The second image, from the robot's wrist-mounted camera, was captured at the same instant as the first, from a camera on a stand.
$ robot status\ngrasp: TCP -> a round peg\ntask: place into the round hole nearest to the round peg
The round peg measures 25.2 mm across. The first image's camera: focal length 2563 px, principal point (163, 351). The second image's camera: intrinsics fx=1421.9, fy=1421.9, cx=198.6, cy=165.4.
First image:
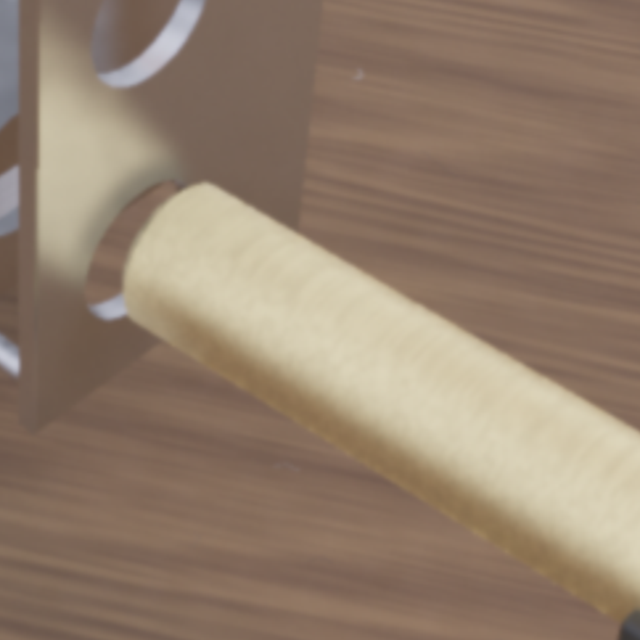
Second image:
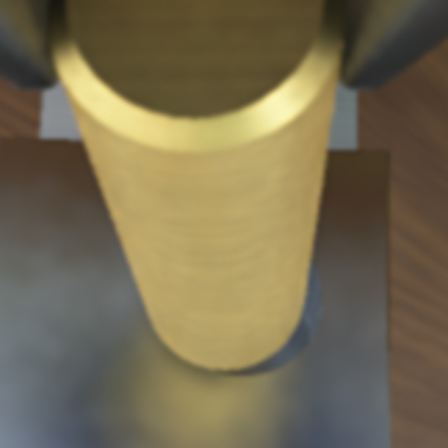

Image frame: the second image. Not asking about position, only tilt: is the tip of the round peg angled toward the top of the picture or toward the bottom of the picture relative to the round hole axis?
Up
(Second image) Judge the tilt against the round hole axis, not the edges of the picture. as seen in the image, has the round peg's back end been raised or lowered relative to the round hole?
it's been lowered.
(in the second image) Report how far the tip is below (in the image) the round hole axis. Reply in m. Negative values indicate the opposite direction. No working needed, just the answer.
0.000
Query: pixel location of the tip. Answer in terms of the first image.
(166, 249)
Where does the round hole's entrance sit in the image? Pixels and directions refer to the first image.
(140, 249)
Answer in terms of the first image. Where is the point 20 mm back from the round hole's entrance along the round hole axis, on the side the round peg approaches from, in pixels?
(232, 312)
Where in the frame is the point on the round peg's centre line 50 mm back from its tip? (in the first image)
(414, 397)
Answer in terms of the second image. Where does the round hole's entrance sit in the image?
(243, 297)
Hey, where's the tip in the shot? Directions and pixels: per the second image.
(225, 293)
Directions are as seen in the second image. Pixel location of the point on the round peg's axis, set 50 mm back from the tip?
(216, 209)
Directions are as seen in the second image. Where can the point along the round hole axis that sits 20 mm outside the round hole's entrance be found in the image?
(247, 265)
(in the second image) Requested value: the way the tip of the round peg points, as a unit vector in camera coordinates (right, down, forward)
[0.04, 0.30, 0.95]
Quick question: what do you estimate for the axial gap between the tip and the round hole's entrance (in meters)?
0.003 m
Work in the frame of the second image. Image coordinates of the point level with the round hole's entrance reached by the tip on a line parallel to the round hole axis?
(224, 297)
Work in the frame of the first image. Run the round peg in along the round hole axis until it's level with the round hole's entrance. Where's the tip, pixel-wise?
(153, 240)
